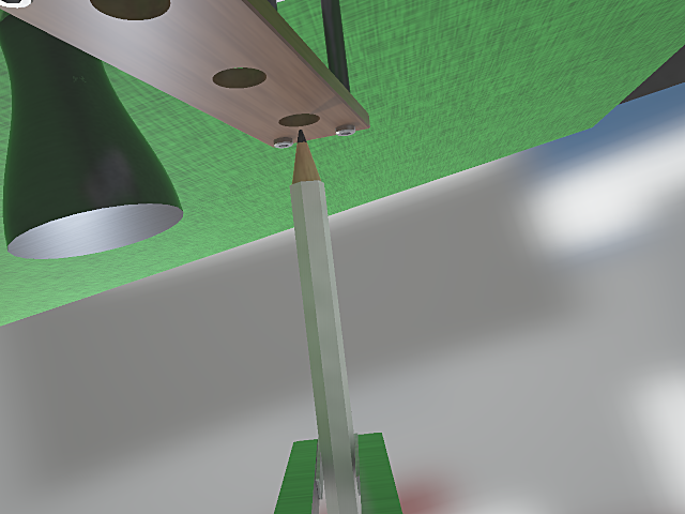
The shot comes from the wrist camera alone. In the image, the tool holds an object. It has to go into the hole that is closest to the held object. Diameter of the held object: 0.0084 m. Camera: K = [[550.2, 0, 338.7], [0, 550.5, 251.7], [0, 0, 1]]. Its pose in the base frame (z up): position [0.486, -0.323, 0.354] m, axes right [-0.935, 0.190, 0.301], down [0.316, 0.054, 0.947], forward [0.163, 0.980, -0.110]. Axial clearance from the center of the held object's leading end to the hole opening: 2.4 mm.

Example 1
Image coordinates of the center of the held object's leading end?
(300, 130)
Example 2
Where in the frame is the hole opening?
(299, 120)
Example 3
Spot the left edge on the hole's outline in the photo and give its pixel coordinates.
(278, 122)
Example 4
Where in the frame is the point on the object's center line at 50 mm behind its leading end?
(325, 339)
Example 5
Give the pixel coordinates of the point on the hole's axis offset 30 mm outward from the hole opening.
(313, 244)
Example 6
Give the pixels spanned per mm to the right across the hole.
4.2
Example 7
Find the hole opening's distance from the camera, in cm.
13.6 cm
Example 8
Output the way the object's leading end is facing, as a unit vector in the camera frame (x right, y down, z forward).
[-0.12, -0.99, 0.06]
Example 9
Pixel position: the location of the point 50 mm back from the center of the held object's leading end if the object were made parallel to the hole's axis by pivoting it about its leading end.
(324, 339)
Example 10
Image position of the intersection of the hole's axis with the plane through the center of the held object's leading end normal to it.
(300, 130)
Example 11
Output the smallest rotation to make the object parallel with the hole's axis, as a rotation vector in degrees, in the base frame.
[0, 0, 0]
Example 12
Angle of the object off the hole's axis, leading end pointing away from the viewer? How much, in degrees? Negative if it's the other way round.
0
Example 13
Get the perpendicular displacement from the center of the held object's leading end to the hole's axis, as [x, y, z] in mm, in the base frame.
[0.0, 0.0, 0.0]
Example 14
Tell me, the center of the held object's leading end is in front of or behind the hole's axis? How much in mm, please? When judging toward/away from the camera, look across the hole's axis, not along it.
0 mm
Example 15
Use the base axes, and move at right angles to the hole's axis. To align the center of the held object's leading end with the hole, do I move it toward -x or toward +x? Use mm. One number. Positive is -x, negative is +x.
0
